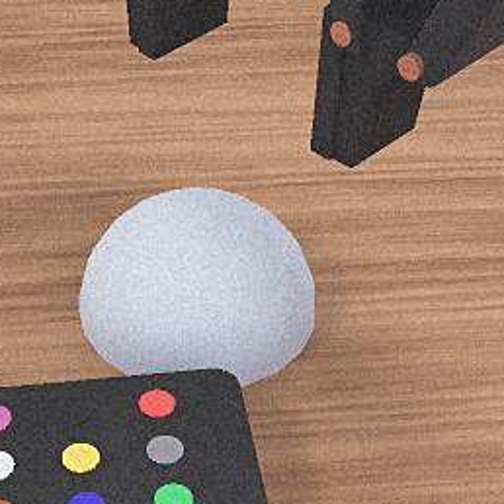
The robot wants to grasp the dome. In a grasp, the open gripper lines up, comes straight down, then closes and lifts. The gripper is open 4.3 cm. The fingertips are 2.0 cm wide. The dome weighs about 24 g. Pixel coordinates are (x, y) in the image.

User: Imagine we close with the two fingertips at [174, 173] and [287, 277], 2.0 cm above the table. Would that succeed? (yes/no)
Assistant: no
